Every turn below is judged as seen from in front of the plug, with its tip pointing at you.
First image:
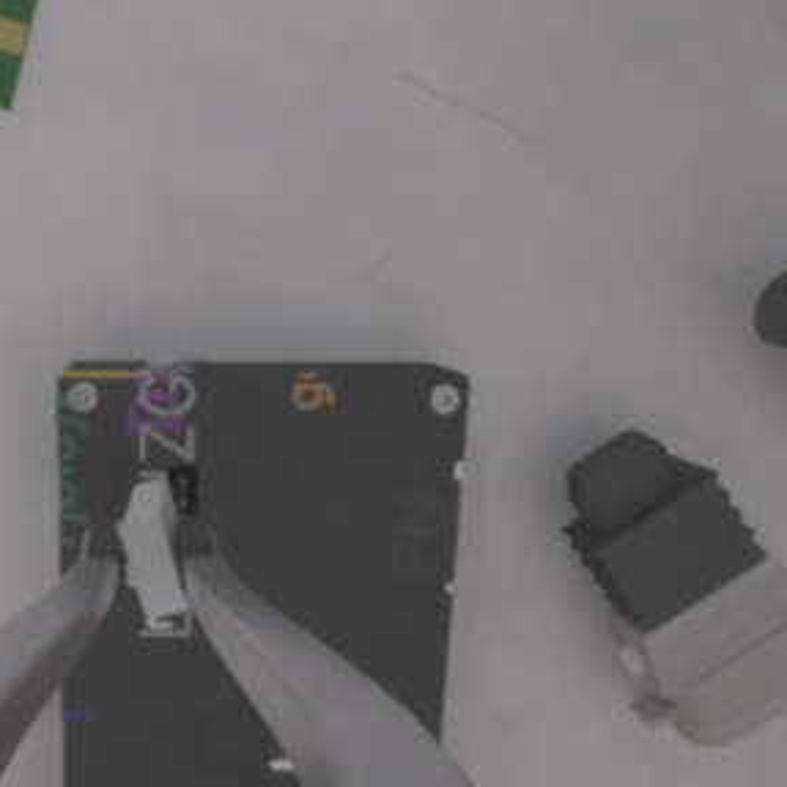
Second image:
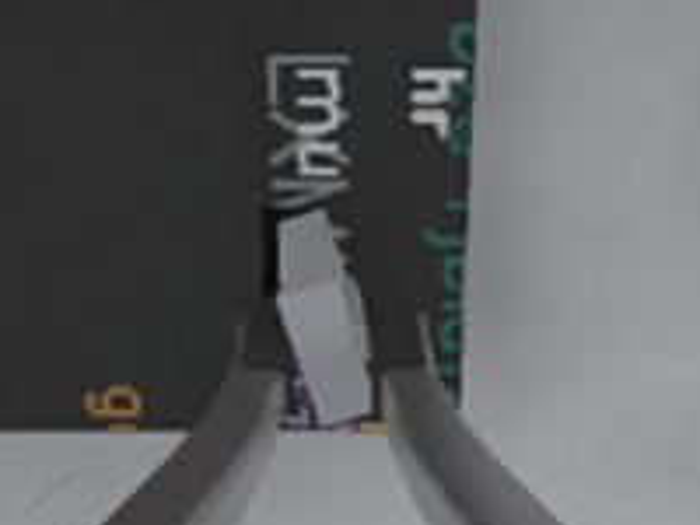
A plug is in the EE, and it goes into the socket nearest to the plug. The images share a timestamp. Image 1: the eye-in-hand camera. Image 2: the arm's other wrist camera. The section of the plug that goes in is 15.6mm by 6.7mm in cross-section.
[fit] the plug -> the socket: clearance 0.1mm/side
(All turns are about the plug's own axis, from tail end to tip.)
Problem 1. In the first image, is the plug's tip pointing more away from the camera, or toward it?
Away

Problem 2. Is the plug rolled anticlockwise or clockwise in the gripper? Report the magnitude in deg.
17 deg clockwise

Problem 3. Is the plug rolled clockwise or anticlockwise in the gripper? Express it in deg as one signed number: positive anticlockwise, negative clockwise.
-17
